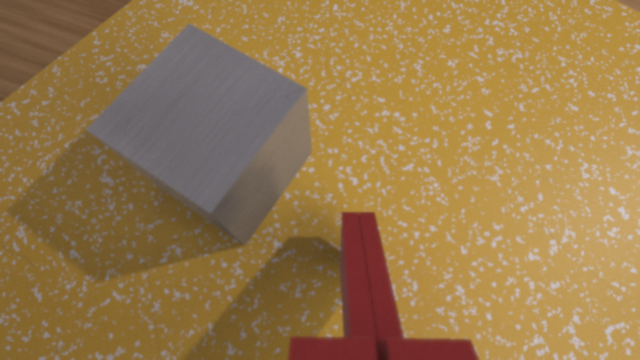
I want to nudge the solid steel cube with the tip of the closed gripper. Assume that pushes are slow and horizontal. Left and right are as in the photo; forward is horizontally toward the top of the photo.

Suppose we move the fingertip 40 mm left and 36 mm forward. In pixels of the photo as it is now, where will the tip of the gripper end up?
(238, 136)

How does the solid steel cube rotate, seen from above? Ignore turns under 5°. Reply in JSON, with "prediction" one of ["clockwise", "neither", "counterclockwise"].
{"prediction": "counterclockwise"}
